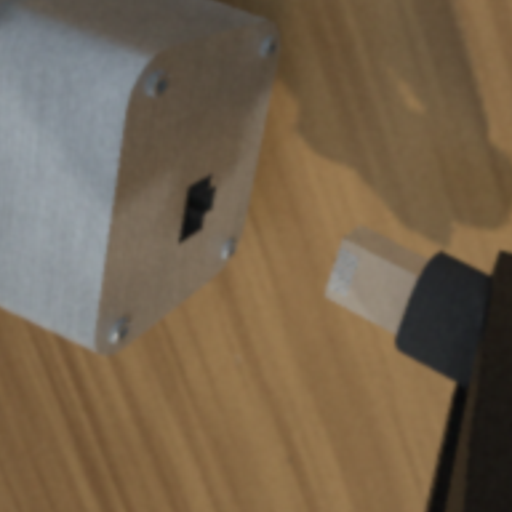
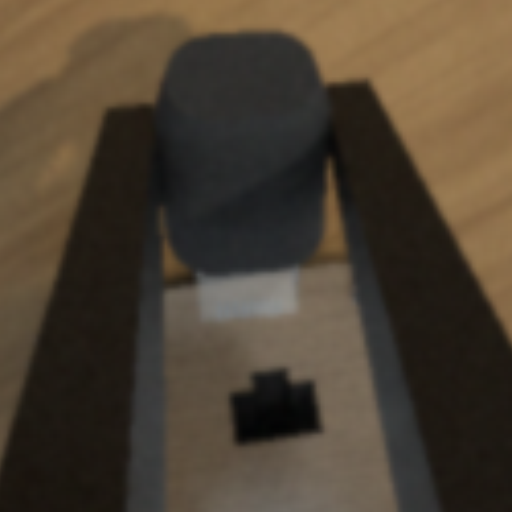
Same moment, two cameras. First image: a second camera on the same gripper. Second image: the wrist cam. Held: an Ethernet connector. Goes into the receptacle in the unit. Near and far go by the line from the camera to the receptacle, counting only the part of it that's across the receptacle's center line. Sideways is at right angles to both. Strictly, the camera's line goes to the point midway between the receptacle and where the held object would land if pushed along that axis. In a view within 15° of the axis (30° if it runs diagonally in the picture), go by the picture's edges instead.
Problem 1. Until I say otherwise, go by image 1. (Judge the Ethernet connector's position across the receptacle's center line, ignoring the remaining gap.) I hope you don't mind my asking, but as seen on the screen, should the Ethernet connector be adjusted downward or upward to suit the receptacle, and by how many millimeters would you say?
Downward, 1.7 mm
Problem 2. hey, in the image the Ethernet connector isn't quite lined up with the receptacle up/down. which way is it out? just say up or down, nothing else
up
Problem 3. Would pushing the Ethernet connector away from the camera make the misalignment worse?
No
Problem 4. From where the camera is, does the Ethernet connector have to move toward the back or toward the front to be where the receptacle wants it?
back
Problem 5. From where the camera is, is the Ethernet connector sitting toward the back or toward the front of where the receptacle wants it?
front
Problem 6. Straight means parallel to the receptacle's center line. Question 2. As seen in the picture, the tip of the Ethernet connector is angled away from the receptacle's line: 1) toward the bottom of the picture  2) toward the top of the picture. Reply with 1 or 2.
2
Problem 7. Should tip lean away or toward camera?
toward
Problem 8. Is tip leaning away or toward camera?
away
